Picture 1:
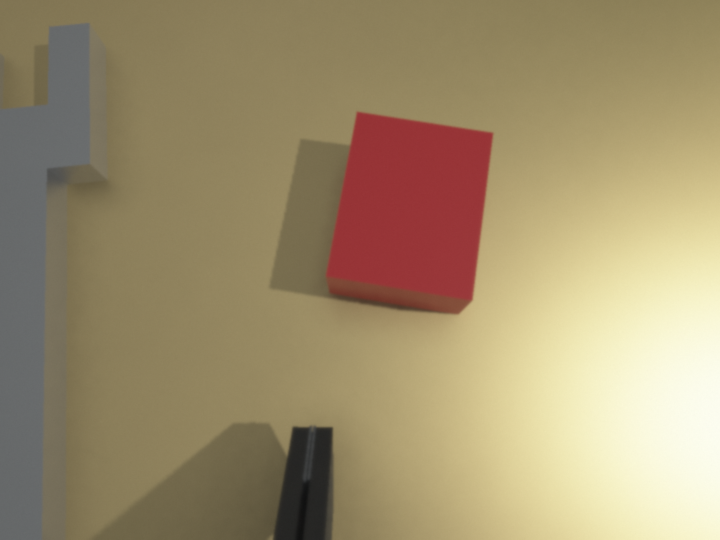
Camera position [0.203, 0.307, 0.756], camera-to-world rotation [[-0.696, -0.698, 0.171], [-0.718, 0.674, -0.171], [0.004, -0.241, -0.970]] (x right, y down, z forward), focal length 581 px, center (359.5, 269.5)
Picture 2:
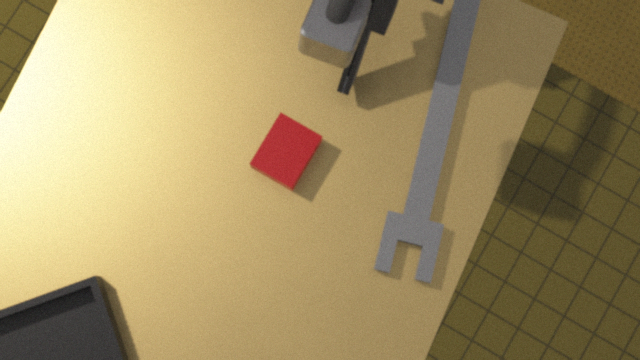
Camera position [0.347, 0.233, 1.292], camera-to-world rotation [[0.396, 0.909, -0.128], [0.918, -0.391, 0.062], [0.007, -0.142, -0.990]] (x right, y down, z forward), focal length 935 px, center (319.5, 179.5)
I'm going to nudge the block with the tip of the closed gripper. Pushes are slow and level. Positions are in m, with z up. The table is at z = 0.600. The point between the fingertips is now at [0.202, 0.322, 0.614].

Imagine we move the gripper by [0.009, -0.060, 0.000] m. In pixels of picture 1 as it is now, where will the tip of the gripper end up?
[462, 265]

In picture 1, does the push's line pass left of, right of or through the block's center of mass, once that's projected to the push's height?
Right of it

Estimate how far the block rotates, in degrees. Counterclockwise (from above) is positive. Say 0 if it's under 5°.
29

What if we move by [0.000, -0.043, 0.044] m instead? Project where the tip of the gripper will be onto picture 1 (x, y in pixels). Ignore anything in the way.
[479, 303]

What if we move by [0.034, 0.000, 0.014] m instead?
[205, 355]
